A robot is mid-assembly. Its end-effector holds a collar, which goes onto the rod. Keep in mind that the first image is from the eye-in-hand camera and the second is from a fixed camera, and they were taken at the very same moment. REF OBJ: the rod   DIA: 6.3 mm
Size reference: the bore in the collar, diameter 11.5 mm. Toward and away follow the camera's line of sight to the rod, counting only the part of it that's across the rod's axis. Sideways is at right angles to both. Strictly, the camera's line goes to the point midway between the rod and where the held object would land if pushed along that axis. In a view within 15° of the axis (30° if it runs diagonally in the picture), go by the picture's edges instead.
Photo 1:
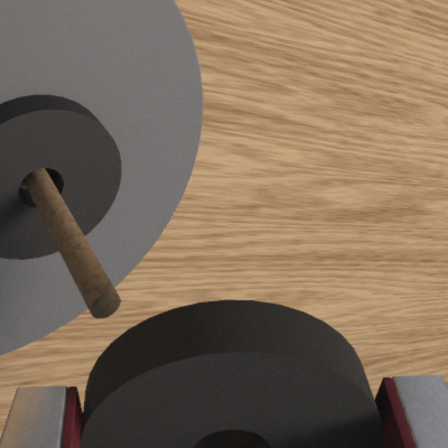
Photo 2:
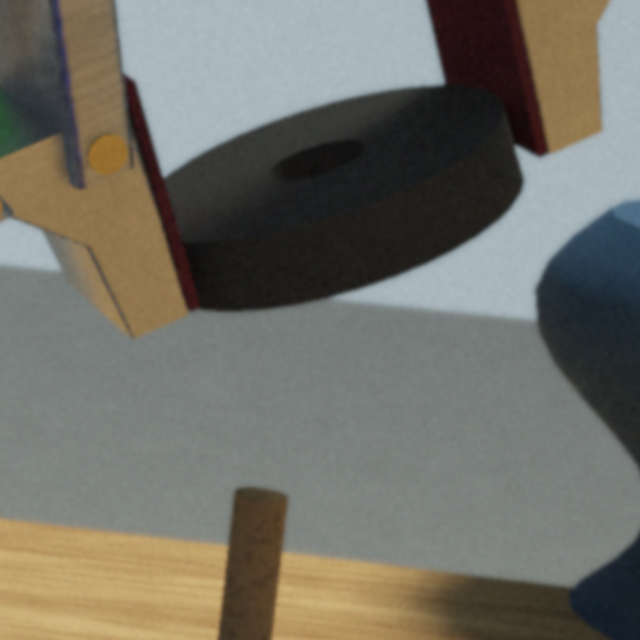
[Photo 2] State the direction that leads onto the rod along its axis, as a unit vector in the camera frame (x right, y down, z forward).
[-0.07, 0.98, 0.19]
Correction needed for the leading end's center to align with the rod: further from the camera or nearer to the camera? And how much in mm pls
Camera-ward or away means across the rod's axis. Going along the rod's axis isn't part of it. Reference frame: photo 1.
further, 1.9 mm
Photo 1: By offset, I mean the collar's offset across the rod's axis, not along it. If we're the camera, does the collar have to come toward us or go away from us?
away from us
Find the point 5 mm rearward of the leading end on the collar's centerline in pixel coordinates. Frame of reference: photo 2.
(326, 191)
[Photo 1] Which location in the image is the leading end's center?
(224, 398)
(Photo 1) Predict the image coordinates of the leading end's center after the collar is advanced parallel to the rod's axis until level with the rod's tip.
(142, 273)
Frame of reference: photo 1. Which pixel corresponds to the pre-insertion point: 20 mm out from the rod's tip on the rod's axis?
(149, 386)
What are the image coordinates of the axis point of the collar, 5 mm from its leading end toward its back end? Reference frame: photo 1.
(228, 428)
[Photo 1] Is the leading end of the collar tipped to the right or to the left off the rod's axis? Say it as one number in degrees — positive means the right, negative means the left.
24
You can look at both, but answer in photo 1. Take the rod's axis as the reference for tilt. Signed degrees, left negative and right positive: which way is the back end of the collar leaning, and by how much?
-24°
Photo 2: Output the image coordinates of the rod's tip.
(261, 494)
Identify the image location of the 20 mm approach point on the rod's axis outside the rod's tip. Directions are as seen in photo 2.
(280, 326)
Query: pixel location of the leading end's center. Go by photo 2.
(338, 230)
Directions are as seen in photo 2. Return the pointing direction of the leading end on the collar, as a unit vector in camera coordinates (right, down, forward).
[0.35, 0.89, 0.28]
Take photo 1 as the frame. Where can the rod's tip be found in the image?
(105, 305)
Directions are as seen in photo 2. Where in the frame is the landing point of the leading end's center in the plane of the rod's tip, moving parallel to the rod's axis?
(308, 484)
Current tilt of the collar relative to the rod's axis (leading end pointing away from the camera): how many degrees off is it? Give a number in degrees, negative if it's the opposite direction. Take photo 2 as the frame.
12
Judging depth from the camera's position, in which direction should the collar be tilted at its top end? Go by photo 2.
Away from the camera's position
